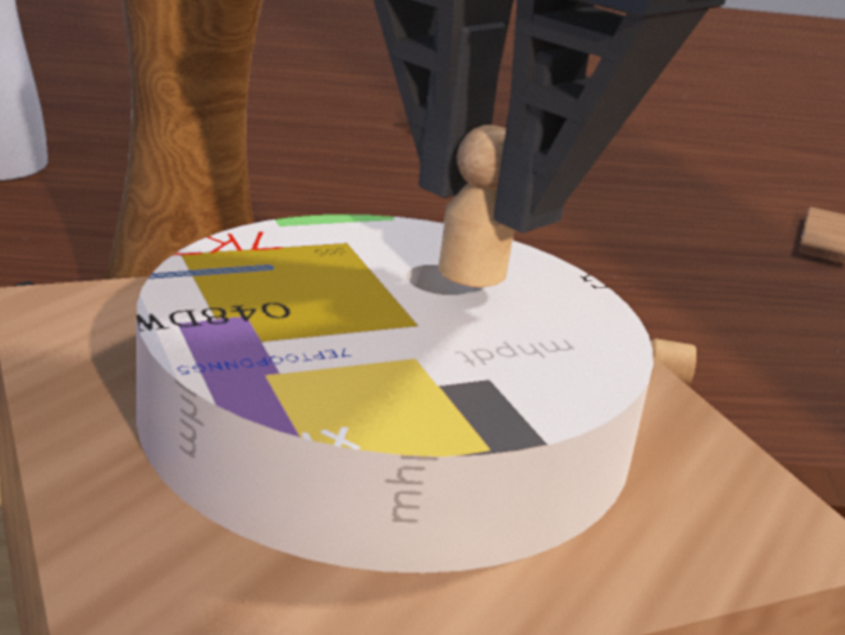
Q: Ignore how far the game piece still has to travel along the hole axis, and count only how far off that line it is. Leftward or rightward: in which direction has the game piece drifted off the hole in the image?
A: Rightward

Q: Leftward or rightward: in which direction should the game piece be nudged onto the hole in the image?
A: Leftward

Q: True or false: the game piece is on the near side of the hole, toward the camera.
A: True
